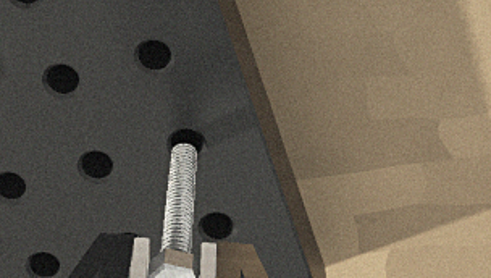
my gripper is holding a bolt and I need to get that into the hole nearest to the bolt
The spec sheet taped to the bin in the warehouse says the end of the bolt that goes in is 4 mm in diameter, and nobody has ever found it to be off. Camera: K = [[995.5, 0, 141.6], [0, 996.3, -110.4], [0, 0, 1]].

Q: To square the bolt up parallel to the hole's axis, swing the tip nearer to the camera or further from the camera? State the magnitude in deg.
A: further, 3°

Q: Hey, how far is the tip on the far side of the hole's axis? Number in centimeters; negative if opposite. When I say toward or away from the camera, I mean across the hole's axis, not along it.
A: 0.0

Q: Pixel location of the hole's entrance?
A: (186, 145)

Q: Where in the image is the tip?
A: (184, 153)

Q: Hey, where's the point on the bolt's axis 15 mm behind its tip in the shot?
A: (178, 220)

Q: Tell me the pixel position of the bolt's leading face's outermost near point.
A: (185, 142)

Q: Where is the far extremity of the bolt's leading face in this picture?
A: (183, 163)

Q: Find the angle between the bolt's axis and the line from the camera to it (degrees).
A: 37°

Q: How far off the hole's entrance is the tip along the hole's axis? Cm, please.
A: 0.2 cm

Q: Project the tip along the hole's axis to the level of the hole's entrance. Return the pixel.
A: (184, 146)

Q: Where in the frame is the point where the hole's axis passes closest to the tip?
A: (186, 151)
